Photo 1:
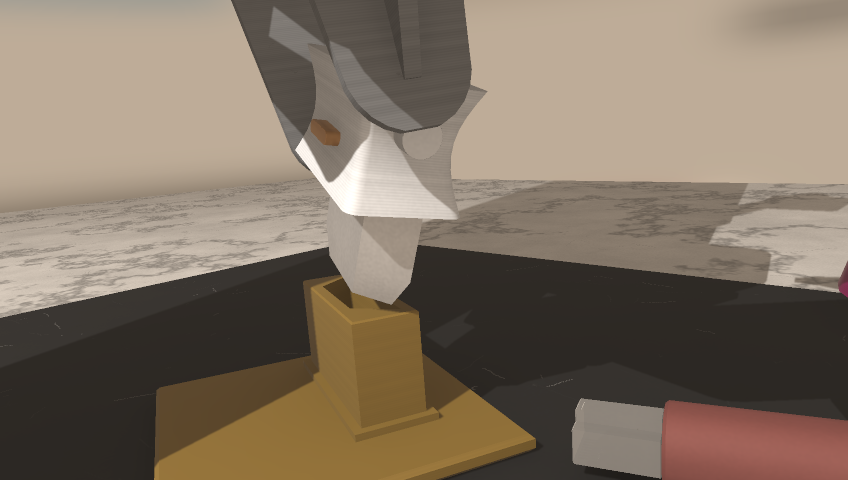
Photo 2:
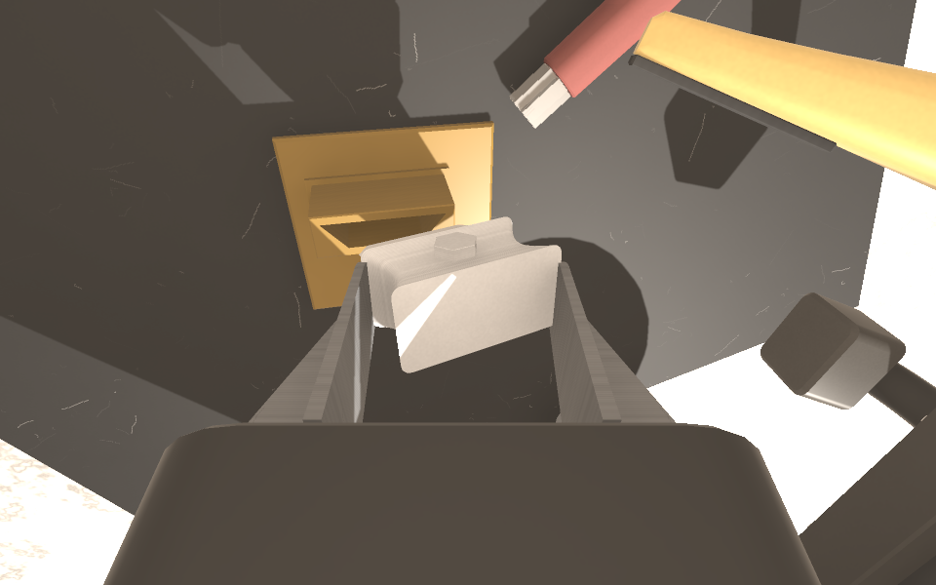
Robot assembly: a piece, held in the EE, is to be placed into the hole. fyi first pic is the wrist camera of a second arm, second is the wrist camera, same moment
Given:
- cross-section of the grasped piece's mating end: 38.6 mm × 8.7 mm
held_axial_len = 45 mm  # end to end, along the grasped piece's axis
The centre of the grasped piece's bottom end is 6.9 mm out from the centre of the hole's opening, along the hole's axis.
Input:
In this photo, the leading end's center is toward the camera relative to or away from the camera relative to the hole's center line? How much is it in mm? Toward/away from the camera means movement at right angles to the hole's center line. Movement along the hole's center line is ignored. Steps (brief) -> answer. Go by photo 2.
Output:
Photo 2: leading end at [415, 244], hole at [385, 231]
Photo 1: leading end at [354, 272], hole at [353, 293]
Let g be the gap along the axis, d the offset away from photo 2's camera, and s the offset to the right in photo 2
s ≈ 8.5 mm
In photo 2 it looks 4.9 mm out along the axis: 0.5 g + 0.86 d - 0.04 s = 4.9
In photo 1 it looks 4.5 mm out along the axis: 0.97 g - 0.08 d - 0.23 s = 4.5
Solving: g = 6.8 mm, d = 2.1 mm
Answer: 2.1 mm away
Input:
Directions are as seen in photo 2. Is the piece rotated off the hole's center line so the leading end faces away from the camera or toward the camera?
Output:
away
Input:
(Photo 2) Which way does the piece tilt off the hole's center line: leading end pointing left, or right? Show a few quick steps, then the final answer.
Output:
Leading end at [415, 244]
30 mm back along its center line: [456, 283]
If it were straight, that would be at [427, 304]
The difference has a component of 31.8 px right
At about 3.79 px/mm, that's 31.8 / 3.79 = 8.4 mm
Its back end leans asin(8.4 / 30) = 16° that way, so its leading end points left
Answer: left
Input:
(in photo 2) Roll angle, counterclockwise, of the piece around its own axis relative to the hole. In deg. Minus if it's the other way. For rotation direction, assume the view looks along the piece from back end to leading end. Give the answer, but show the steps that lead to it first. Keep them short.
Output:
Across its leading end, its midline runs from [371, 255] to [455, 235]
Matched to the hole, that would run from [371, 255] to [455, 235]
So it's rolled about 0°
Answer: 0
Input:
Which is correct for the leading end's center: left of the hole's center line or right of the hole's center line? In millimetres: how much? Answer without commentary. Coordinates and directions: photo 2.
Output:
8.5 mm right
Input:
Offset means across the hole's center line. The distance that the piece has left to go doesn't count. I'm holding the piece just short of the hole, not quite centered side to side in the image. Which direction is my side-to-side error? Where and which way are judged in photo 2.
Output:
Rightward.
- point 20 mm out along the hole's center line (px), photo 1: [345, 210]
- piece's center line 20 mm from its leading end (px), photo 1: [368, 187]
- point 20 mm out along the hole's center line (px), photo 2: [389, 267]
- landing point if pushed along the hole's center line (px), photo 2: [412, 233]
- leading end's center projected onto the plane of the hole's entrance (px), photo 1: [357, 302]
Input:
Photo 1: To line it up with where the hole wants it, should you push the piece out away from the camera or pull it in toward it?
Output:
Push out
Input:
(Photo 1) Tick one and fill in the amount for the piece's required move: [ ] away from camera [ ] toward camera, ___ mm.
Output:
Away from camera, 8.8 mm
